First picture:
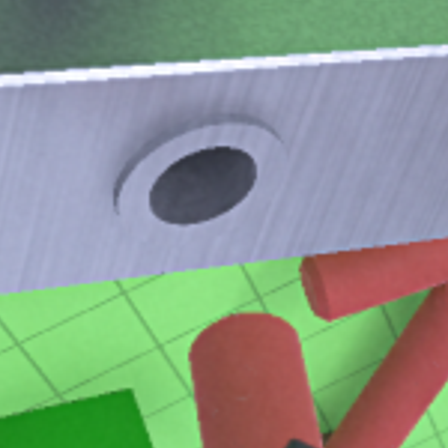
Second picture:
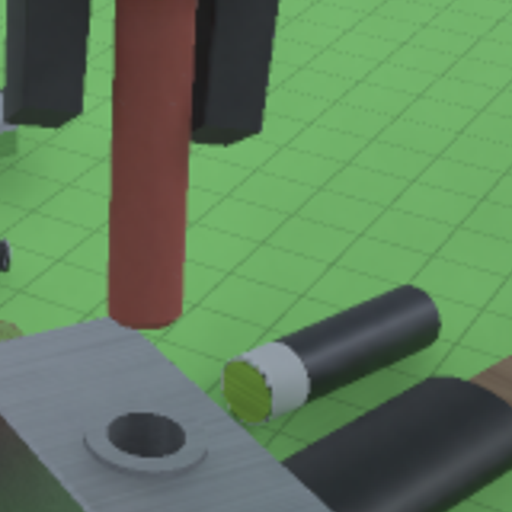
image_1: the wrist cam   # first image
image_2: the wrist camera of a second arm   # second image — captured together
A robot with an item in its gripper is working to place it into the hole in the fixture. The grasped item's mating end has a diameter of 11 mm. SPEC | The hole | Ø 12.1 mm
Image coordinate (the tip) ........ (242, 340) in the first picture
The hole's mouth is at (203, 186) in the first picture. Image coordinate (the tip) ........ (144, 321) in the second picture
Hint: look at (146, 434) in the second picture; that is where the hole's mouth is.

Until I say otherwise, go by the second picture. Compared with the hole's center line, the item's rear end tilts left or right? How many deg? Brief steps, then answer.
Tip at (144, 321)
30 mm back along its center line: (151, 118)
If it were straight, that would be at (164, 133)
The difference has a component of 15.7 px left
At about 7.3 px/mm, that's 15.7 / 7.3 = 2.2 mm
Its rear end leans asin(2.2 / 30) = 4° that way, so its tip points right
Answer: left, 4°
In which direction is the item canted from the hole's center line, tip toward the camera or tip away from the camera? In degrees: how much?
toward, 13°
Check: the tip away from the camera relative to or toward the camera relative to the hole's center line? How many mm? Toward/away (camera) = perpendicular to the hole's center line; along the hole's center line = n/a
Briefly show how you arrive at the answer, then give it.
The second picture: tip at (144, 321), hole at (146, 434)
The first picture: tip at (242, 340), hole at (203, 186)
Let g be the gap along the axis, d the offset away from the second picture's camera, and s the offset to the right in the second picture
s ≈ -2.2 mm
In the second picture it looks 16.5 mm out along the axis: 0.82 g + 0.57 d = 16.5
In the first picture it looks 15.4 mm out along the axis: 0.8 g - 0.54 d - 0.27 s = 15.4
Solving: g = 19.3 mm, d = 1.2 mm
Answer: away, 1.2 mm
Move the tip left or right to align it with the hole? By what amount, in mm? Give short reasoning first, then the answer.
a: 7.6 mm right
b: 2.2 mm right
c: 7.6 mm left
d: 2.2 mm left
Tip at (144, 321), hole at (146, 434)
Gap along the axis ≈ 19.3 mm
Pushed straight in, it lands at (132, 428)
Its miss has a component of 14.6 px left
Scale that way ≈ 6.6 px/mm
Offset = 14.6 / 6.6 = 2.2 mm
Answer: b
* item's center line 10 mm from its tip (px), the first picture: (257, 420)
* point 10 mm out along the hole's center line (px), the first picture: (234, 258)
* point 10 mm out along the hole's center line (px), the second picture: (152, 380)
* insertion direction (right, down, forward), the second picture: [0.00, 0.82, 0.57]
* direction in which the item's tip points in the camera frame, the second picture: [0.03, 0.93, 0.36]
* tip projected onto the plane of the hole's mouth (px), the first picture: (181, 195)
